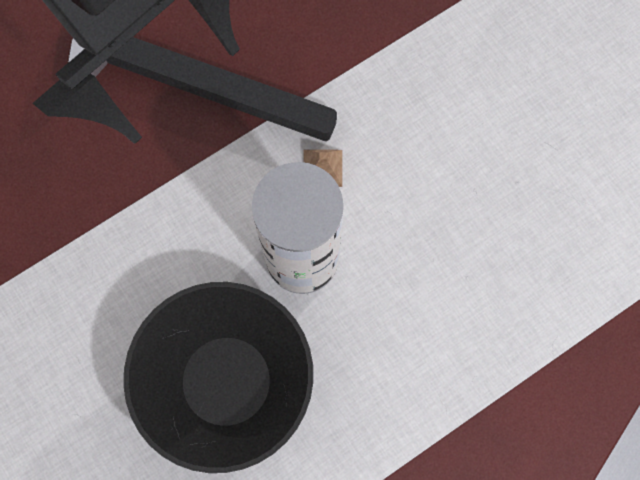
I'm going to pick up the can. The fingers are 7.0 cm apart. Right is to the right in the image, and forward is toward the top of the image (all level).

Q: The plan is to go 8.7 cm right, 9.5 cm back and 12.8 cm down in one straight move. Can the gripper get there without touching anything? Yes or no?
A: No
